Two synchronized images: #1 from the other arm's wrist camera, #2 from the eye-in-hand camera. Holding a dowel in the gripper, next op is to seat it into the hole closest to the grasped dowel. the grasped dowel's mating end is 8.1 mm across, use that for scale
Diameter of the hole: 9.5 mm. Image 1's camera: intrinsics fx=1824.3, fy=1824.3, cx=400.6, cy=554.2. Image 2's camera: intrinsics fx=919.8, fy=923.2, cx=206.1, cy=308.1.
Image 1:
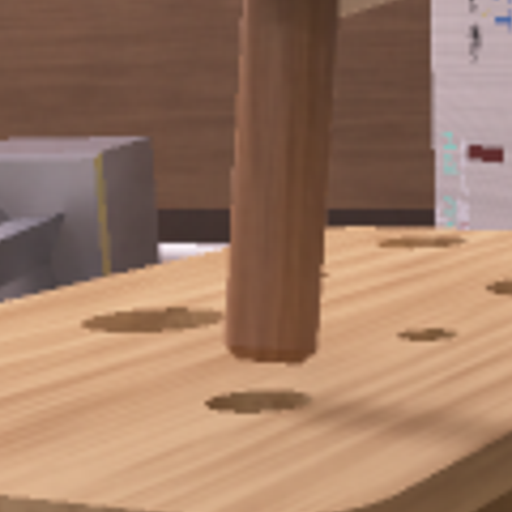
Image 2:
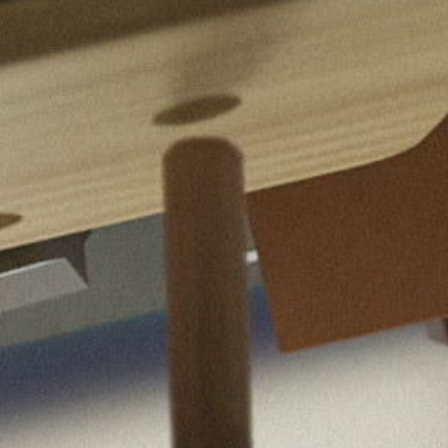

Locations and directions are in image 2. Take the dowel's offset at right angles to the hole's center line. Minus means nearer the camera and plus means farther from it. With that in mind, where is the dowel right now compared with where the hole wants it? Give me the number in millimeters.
-1.1 mm

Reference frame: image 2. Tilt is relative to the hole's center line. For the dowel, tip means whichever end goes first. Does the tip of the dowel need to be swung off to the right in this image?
No.

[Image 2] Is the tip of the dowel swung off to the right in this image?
Yes.

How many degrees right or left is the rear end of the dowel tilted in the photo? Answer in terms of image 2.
11.1° left.
